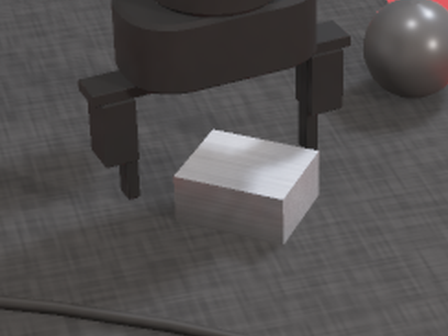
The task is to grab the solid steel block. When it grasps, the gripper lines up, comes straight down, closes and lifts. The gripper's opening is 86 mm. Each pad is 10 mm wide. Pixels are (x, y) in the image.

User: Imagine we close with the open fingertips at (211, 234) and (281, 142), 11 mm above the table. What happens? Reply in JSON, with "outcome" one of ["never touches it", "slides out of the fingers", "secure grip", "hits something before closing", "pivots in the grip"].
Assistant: {"outcome": "secure grip"}
